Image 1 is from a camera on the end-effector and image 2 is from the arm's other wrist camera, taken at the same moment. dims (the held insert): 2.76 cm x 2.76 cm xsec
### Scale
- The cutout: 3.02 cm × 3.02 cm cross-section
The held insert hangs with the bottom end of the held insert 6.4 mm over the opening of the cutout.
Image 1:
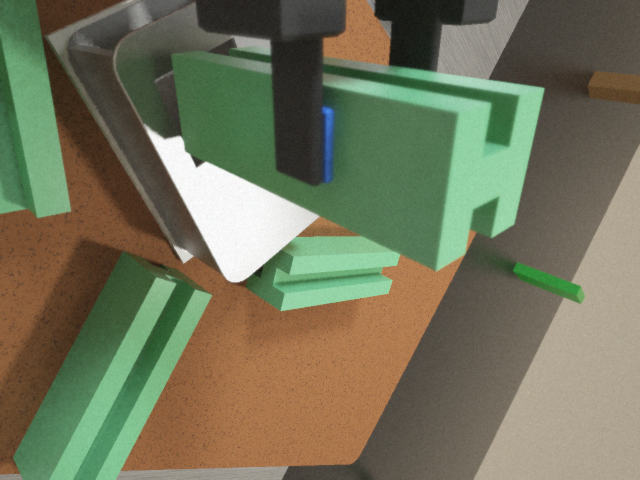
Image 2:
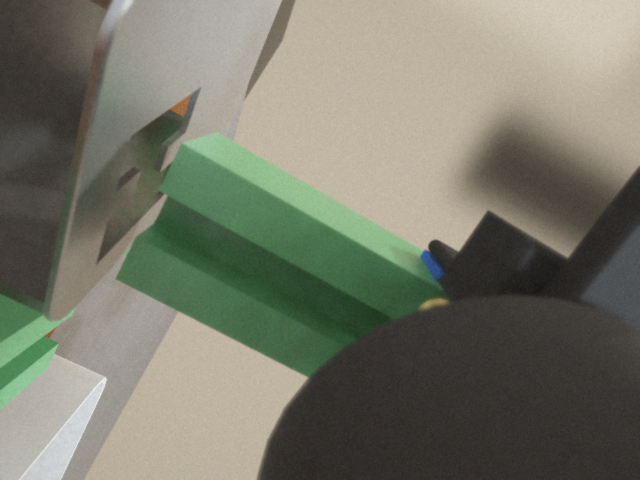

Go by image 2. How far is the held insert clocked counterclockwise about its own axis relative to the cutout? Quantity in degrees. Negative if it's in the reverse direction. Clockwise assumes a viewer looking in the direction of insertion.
-19

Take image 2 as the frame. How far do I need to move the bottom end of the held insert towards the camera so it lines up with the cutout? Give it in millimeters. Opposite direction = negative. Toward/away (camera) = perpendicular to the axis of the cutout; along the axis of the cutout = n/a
-2

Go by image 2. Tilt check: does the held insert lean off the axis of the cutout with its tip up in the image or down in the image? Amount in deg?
up, 2°

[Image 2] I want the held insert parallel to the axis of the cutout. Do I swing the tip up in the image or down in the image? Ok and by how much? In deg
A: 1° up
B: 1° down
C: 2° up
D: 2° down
D

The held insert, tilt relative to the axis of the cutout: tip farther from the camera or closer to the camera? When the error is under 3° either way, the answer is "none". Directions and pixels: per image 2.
none
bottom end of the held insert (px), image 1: [219, 98]
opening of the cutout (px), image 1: [214, 104]
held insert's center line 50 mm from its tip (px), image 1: [334, 132]
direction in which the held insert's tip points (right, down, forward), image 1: [-0.67, -0.35, 0.65]
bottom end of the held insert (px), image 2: [171, 197]
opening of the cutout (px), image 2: [151, 171]
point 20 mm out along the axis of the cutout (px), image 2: [239, 217]
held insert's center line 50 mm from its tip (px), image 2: [383, 313]
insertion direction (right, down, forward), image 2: [-0.88, -0.46, -0.12]
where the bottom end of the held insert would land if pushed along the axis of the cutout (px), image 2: [141, 182]
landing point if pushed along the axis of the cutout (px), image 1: [208, 95]

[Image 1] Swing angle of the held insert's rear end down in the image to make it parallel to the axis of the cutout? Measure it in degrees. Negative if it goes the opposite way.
-1

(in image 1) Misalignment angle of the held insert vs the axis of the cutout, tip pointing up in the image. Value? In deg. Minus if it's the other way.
1

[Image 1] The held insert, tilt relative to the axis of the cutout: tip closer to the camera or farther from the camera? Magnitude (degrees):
farther, 1°
